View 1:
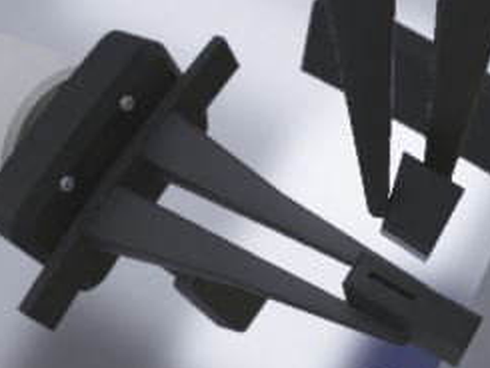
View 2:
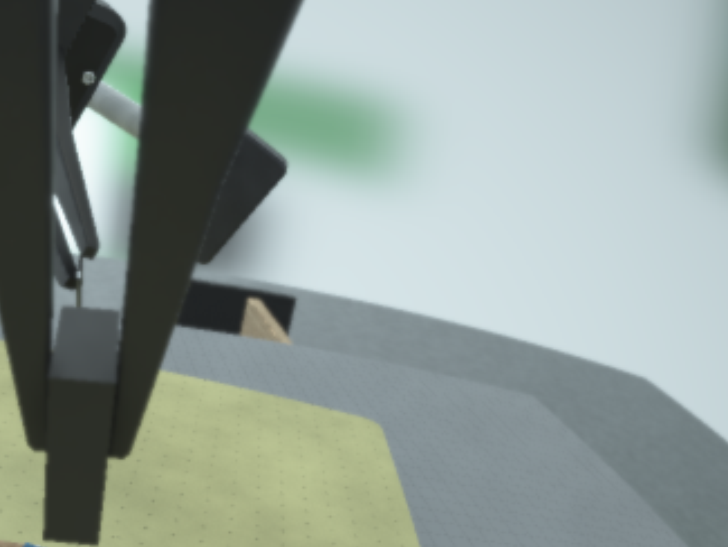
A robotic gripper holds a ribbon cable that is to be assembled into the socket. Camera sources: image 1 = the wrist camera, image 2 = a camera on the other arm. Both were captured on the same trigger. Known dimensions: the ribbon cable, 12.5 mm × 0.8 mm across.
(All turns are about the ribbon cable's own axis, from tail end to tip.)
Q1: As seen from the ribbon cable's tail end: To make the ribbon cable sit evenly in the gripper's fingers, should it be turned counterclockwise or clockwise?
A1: counterclockwise
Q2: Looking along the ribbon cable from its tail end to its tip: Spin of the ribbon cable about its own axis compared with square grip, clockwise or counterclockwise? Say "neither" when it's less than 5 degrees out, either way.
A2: clockwise
